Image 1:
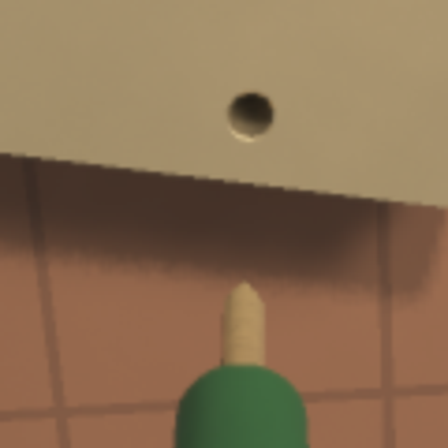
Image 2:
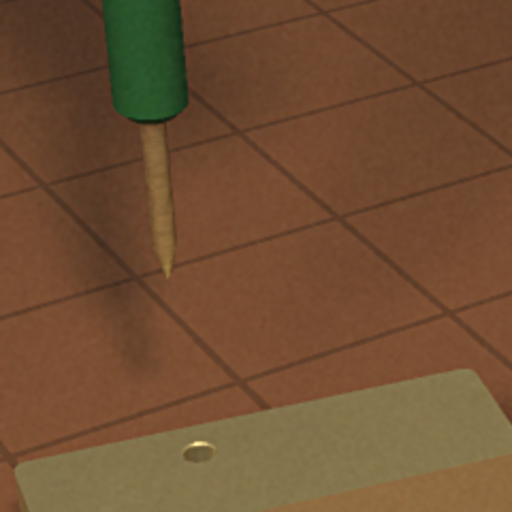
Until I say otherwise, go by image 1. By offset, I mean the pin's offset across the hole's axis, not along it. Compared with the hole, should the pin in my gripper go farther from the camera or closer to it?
It should go closer to the camera.

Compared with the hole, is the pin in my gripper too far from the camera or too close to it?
It's too far from the camera.

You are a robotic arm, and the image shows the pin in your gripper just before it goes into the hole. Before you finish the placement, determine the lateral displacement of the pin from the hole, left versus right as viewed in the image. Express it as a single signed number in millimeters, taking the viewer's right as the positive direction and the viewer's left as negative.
-1.3 mm
